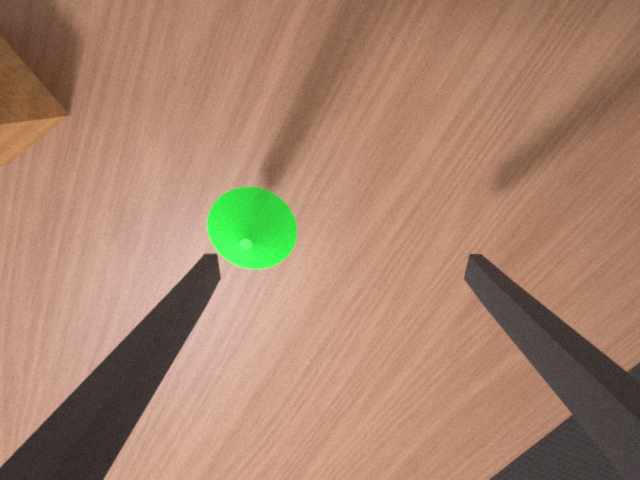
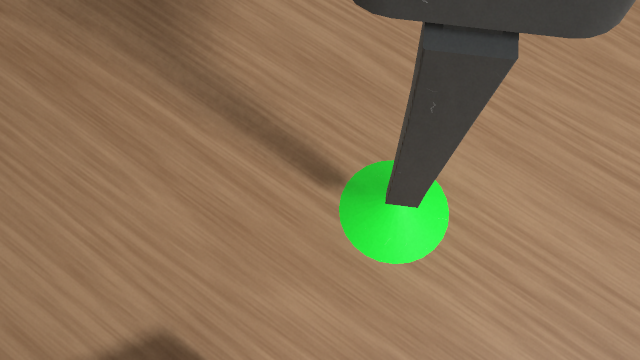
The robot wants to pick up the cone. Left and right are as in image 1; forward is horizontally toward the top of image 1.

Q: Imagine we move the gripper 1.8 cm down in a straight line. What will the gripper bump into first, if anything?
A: Nothing
